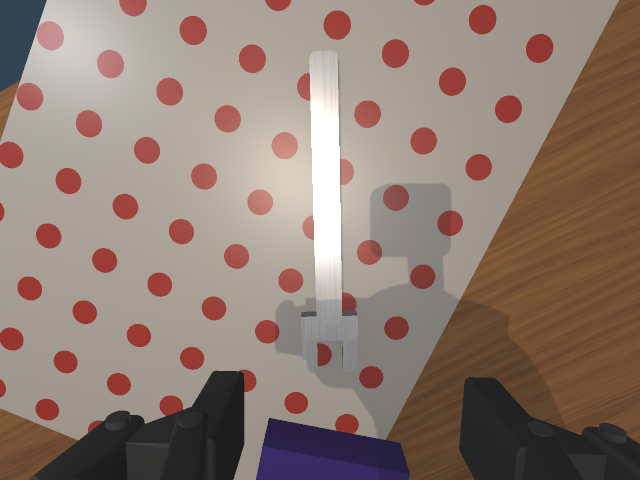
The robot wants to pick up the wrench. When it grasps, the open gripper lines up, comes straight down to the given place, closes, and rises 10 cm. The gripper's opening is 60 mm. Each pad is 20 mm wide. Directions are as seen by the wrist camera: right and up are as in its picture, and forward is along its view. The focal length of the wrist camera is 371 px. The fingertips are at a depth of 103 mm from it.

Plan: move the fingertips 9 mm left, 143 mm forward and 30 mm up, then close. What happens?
It's held firmly, and lifts cleanly.

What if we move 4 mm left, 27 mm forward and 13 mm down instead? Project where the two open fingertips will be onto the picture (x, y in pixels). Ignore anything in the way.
(249, 410) and (420, 414)

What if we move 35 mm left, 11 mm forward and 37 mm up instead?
(138, 273) and (334, 278)
